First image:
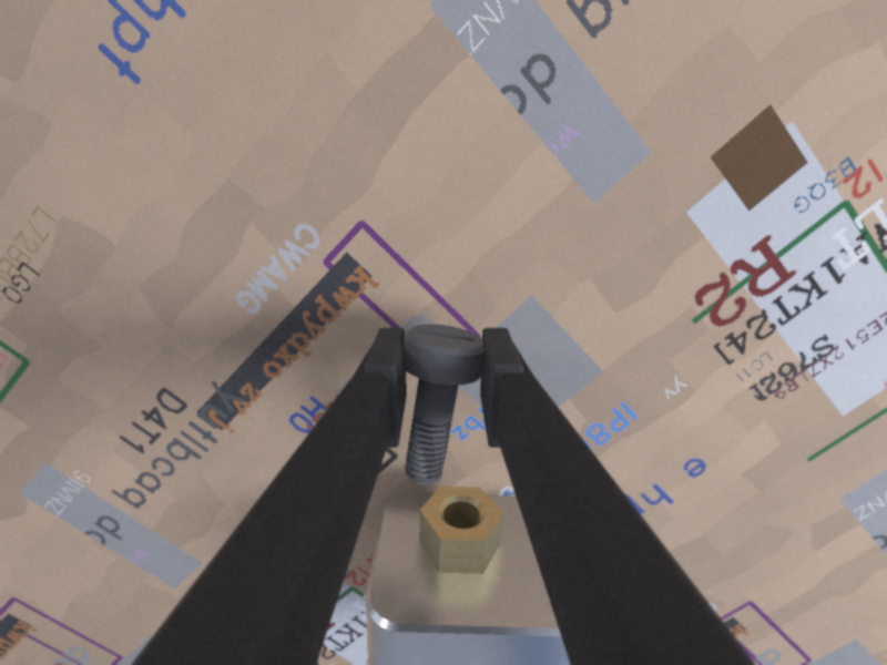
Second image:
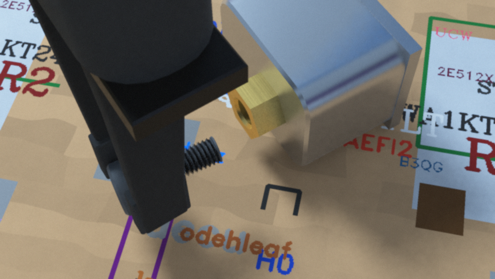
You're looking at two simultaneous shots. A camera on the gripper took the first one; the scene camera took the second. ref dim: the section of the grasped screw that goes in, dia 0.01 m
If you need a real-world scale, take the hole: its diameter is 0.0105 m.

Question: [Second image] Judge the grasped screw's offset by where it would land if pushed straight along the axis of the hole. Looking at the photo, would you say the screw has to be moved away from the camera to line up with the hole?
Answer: Yes
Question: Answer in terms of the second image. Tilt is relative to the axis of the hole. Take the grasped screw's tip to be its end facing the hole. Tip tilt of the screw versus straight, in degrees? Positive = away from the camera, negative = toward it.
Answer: -6°
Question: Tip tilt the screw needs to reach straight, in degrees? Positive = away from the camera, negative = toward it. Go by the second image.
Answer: +6°
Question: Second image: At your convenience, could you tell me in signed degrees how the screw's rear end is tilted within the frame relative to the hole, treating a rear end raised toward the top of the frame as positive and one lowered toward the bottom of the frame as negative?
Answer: +5°
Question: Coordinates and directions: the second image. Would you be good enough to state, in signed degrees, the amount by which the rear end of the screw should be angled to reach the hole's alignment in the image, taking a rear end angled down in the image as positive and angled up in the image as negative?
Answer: +5°
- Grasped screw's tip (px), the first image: (423, 472)
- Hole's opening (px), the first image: (462, 511)
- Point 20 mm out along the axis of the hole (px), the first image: (466, 450)
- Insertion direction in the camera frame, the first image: [-0.04, 0.94, 0.34]
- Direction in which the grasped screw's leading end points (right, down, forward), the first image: [-0.16, 0.94, 0.30]
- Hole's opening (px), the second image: (242, 113)
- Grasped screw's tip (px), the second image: (217, 148)
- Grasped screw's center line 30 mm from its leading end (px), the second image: (136, 182)
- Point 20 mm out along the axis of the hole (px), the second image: (194, 137)
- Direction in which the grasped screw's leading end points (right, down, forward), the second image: [0.91, -0.38, 0.16]
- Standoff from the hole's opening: 17 mm
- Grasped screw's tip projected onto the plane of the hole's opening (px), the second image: (258, 127)
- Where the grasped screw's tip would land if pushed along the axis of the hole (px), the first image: (421, 524)
